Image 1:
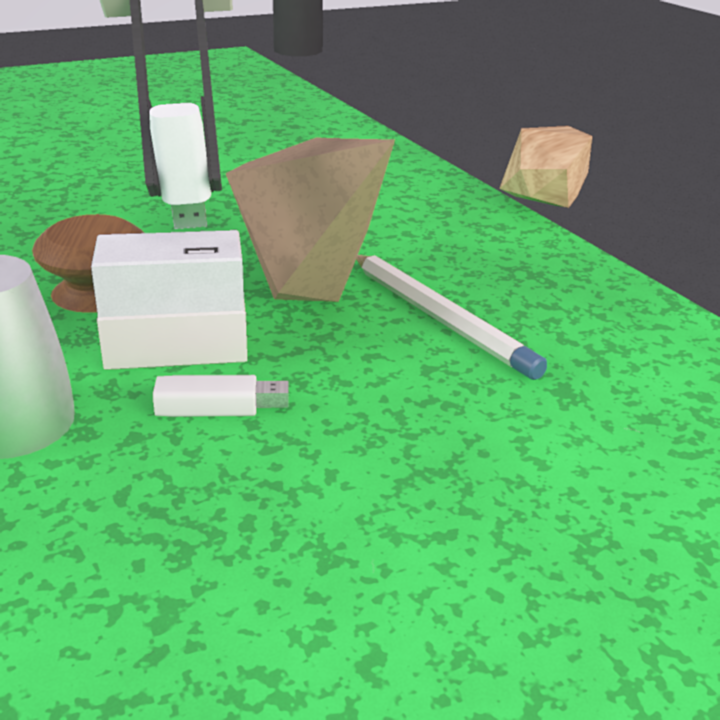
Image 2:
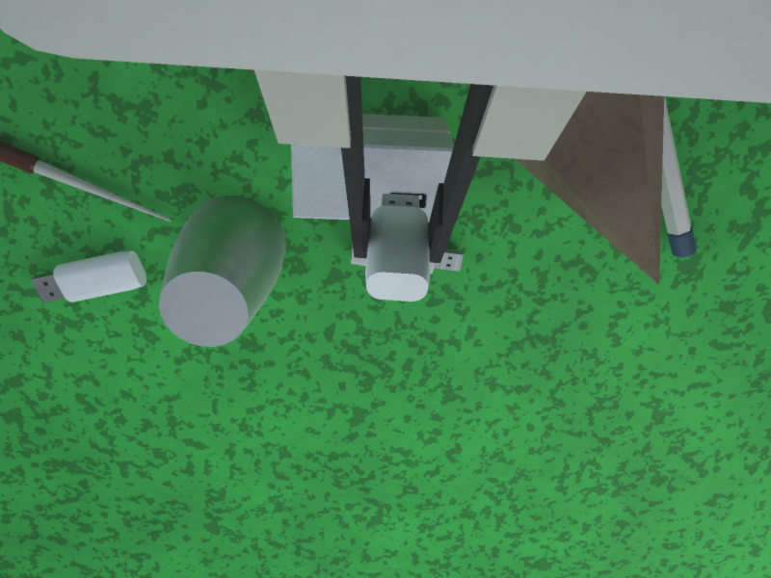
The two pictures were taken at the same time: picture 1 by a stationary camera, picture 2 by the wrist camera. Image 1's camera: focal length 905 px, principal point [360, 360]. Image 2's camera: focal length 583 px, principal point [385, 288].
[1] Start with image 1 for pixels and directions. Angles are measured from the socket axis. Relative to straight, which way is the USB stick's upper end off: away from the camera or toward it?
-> Its upper end is off toward the camera.
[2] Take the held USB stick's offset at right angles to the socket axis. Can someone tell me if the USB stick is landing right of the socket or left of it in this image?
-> It's landing left of it.
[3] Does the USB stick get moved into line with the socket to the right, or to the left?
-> right
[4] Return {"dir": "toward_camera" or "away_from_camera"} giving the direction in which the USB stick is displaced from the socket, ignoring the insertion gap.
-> {"dir": "away_from_camera"}
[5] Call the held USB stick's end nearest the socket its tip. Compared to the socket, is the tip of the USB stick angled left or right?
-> Right.
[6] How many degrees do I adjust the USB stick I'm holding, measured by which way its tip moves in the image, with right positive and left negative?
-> -3.5°
